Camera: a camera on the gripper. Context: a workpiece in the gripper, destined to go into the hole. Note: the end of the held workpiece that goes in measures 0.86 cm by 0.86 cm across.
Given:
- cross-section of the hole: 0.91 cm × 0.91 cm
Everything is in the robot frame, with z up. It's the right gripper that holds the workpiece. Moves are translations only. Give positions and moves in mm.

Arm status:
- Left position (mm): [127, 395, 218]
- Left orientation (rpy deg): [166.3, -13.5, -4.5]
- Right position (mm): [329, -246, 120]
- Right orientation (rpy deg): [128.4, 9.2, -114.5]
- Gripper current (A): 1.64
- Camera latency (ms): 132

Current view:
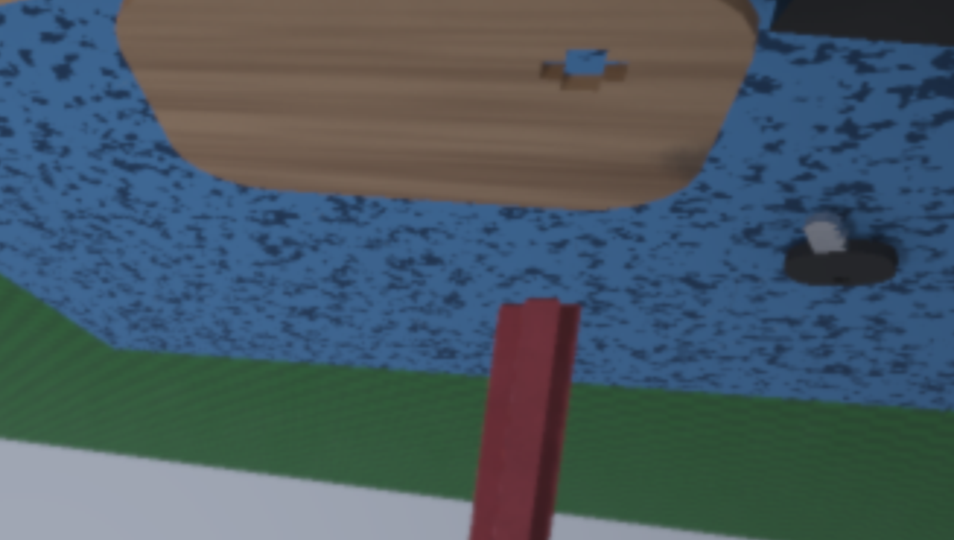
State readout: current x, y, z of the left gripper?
[127, 395, 218]
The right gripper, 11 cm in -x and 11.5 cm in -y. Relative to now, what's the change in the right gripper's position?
[-110, -115, 0]
